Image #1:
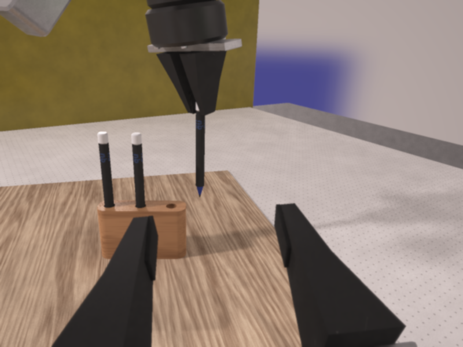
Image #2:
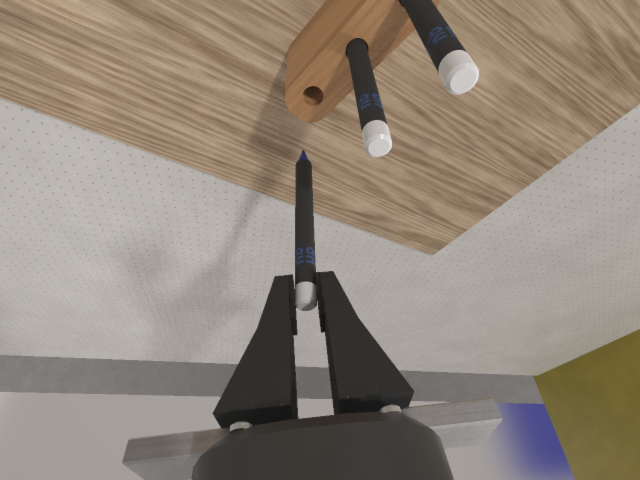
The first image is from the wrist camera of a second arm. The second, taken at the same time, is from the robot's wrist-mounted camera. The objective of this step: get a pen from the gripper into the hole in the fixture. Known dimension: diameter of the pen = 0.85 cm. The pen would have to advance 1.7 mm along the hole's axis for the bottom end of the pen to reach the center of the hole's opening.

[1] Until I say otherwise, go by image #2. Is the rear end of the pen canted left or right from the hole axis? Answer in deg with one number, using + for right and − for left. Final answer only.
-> 0.6
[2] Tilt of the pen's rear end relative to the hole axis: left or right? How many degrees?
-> 0.6 degrees right
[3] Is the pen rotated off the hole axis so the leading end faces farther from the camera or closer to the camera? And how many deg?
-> 0.7 degrees closer
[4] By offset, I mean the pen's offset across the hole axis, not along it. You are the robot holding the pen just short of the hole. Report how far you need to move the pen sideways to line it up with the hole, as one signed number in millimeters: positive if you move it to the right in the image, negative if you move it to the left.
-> +5.3 mm
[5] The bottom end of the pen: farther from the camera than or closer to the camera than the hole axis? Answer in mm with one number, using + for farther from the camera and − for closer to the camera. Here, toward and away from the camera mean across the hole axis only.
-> 30.1
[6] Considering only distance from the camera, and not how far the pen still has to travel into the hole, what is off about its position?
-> It is too far from the camera
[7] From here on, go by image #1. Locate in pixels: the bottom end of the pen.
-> (199, 197)
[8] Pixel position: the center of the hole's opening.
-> (171, 206)
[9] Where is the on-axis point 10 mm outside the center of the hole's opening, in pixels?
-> (171, 196)
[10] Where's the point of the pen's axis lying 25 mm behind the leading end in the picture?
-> (200, 173)
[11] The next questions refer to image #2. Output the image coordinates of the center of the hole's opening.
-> (313, 96)
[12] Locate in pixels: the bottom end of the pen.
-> (303, 150)
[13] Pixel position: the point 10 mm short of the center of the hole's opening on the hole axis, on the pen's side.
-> (313, 107)
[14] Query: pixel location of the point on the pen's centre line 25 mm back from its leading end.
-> (303, 181)
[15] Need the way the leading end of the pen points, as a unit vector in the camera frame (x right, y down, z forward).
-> [-0.04, -0.79, 0.62]
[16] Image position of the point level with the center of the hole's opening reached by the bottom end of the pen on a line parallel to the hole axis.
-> (303, 148)
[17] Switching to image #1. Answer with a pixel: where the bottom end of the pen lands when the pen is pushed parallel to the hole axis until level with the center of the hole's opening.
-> (199, 198)
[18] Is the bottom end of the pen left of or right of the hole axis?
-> Right
